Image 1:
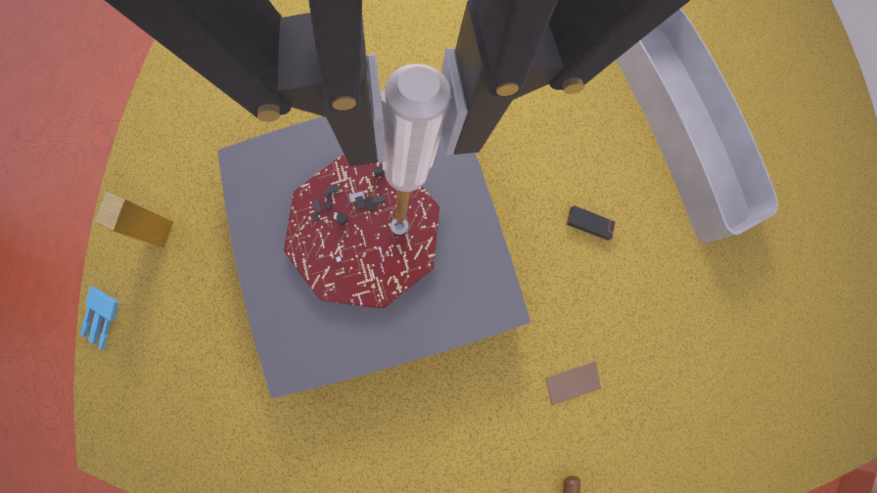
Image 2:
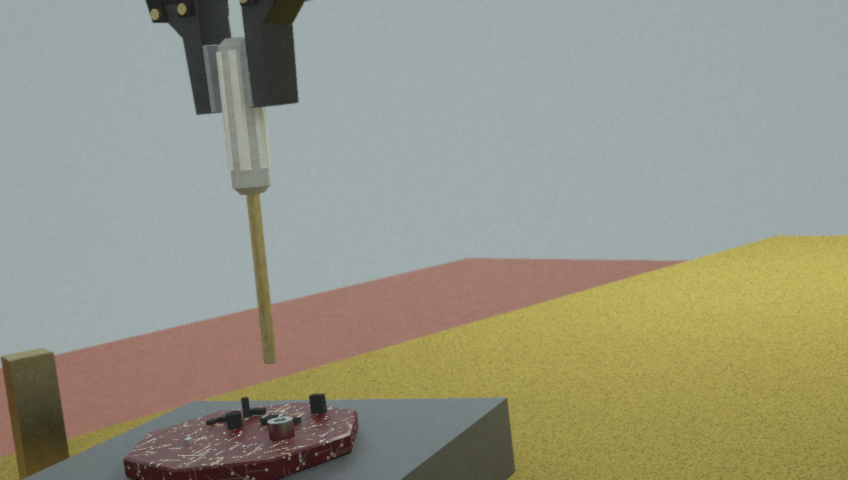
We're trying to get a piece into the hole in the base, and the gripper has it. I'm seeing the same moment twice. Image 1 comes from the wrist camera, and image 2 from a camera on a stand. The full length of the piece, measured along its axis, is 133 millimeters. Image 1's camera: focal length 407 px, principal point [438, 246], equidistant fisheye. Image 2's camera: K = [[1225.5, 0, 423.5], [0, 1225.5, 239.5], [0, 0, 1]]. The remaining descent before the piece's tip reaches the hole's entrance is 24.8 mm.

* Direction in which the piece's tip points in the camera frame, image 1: [-0.12, 0.17, 0.98]
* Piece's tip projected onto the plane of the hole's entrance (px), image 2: [278, 421]
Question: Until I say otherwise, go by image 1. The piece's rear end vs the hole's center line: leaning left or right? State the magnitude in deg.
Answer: Right, 1.5 degrees
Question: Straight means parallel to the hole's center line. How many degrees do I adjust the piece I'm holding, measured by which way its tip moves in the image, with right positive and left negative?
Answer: 1.5°
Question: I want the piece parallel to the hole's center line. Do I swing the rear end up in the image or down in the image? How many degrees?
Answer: Down, 0.6 degrees
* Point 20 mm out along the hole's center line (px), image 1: [399, 218]
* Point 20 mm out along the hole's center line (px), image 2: [273, 373]
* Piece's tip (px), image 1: [400, 218]
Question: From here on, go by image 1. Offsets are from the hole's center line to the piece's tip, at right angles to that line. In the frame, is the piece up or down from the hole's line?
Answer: It's down from the line in the frame.
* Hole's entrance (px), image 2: [280, 420]
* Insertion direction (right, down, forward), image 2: [0.12, 0.99, 0.10]
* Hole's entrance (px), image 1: [399, 225]
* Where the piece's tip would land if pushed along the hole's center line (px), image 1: [400, 228]
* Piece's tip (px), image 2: [270, 362]
